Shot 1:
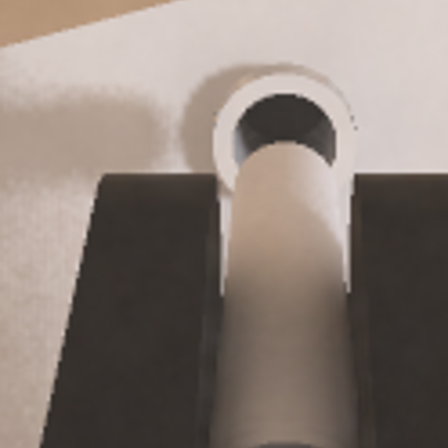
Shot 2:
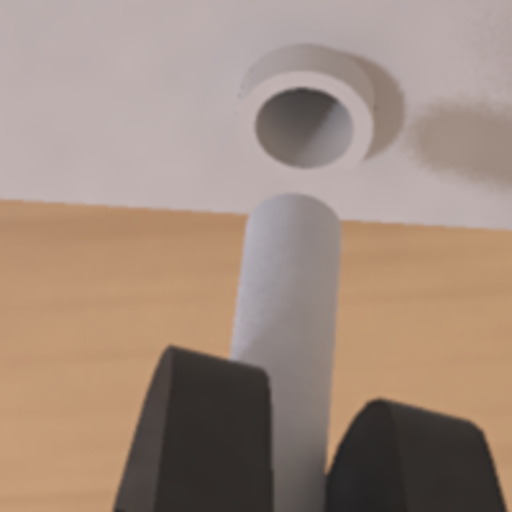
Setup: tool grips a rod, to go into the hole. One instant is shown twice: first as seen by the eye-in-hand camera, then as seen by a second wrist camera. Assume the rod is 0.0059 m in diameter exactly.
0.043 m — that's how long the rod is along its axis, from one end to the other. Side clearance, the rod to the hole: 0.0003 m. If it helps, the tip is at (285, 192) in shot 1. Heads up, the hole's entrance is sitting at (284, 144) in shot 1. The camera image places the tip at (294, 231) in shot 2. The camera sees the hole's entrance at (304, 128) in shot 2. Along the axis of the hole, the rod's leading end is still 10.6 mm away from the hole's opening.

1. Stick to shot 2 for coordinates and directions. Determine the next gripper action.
It's lined up and straight, so slide it straight in.
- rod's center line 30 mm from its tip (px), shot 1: (285, 385)
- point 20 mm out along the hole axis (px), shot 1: (286, 236)
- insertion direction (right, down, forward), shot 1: [0.00, -0.30, 0.95]
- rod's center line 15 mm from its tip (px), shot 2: (277, 406)
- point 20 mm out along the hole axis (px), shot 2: (281, 339)
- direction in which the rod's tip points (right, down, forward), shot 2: [0.07, -0.74, 0.67]
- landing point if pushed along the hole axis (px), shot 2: (305, 126)
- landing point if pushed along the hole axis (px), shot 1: (284, 147)
